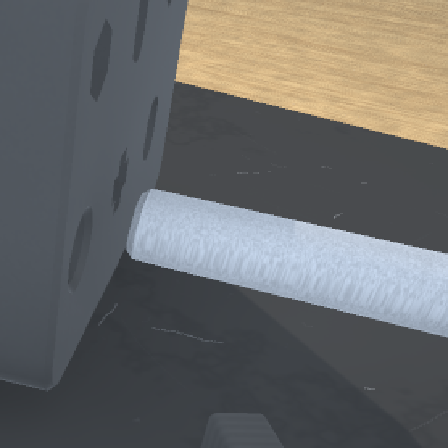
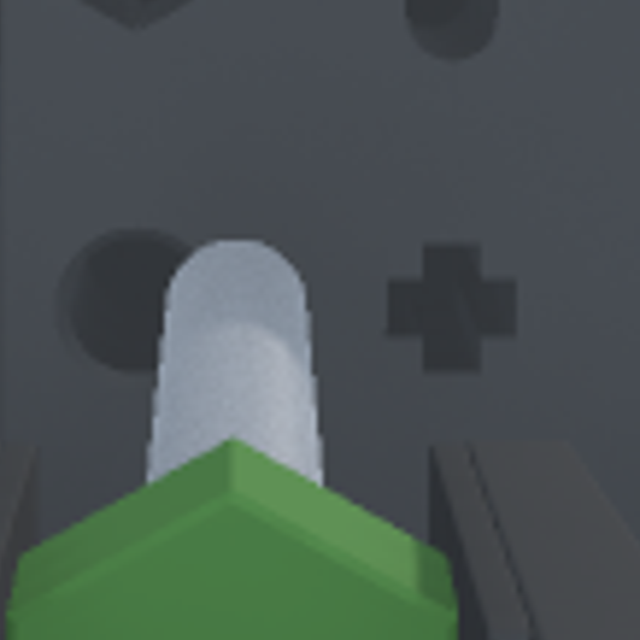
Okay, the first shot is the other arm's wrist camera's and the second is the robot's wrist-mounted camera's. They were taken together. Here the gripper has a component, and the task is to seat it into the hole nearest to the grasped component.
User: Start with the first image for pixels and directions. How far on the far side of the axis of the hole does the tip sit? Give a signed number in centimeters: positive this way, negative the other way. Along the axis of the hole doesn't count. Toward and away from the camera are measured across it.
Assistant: 0.69
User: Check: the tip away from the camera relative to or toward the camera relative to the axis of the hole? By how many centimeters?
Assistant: away, 0.69 cm
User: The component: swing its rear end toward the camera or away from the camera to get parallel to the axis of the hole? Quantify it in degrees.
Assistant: toward, 2°
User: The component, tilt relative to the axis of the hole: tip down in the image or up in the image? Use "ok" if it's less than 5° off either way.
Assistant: ok
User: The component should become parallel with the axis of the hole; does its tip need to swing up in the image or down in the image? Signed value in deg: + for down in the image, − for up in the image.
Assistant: 3
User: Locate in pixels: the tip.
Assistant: (134, 222)
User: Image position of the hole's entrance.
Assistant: (80, 250)
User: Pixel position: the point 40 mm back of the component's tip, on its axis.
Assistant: (389, 282)
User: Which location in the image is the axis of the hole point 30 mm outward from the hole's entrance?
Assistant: (271, 286)
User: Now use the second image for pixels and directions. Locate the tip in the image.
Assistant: (236, 303)
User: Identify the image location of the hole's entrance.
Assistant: (136, 308)
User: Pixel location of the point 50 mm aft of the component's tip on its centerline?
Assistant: (234, 543)
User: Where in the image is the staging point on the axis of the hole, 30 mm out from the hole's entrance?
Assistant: (118, 405)
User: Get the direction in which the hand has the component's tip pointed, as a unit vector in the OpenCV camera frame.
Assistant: [0.00, -0.08, 1.00]
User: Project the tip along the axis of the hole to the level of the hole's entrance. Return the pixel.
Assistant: (236, 285)
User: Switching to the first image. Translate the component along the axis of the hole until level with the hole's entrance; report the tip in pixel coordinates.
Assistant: (95, 215)
